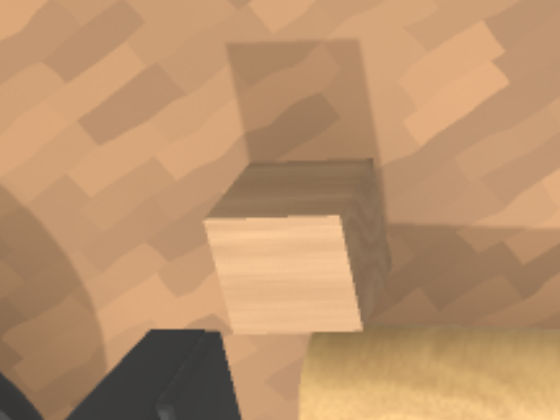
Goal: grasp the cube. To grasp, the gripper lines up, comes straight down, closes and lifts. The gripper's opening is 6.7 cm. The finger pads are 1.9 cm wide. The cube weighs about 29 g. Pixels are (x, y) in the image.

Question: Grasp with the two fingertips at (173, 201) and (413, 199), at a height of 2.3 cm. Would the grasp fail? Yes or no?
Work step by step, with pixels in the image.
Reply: Way in: clear.
The fingers overlap it by 1.4 cm from their tips.
Width at the pads: 3.6 cm
Once gripped, the pads press on it head-on.
Weight: about 29 g
Center of mass: (304, 244), 1.5 cm horizontally from the middle of where it's gripped
The pads can hold that.
Answer: No
